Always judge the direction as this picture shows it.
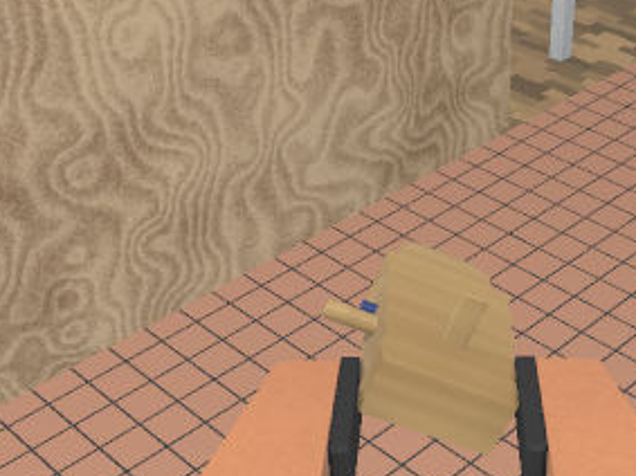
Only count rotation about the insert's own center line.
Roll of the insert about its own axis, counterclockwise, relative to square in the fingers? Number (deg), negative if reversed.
-24
